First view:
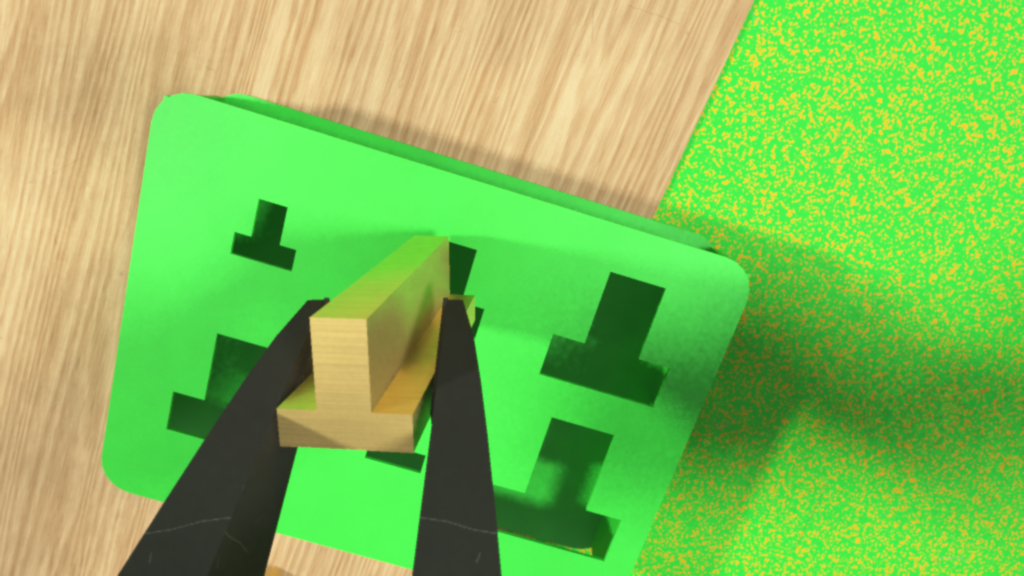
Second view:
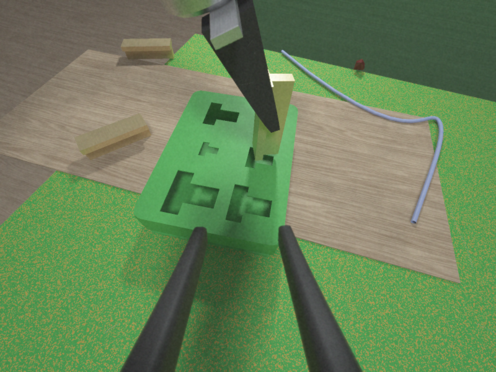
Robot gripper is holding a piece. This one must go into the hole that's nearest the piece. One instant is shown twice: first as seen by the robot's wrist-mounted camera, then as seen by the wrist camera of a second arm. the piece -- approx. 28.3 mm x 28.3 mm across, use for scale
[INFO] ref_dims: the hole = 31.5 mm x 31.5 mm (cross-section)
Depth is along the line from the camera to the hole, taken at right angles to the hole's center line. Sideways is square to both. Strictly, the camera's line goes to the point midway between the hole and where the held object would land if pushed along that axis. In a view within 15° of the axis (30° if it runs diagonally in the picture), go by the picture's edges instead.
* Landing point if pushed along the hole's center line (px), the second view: (264,156)
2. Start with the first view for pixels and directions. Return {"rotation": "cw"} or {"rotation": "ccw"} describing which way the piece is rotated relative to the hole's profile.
{"rotation": "ccw"}
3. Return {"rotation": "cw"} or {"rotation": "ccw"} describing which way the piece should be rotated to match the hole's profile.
{"rotation": "cw"}
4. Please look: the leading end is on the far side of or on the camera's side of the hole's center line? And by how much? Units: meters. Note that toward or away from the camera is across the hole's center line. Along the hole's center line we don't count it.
Camera's side, 0.004 m
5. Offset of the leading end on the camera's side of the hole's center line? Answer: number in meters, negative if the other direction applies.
+0.004
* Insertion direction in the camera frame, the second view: [-0.03, 0.52, 0.86]
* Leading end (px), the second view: (265,151)
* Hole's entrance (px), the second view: (260,158)
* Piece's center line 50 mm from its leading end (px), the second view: (271,115)
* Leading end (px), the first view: (432,277)
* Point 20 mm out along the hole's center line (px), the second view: (261,147)
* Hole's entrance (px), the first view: (444,285)
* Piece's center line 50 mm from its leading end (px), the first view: (393,324)
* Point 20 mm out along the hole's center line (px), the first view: (437,303)
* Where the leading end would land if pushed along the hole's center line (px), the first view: (436,269)
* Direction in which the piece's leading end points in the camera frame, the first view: [0.09, -0.24, 0.97]
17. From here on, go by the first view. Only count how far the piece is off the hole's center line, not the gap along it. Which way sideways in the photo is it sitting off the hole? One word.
left
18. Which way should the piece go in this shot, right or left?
It should go right.
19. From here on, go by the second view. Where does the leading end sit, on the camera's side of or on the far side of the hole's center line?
Far side
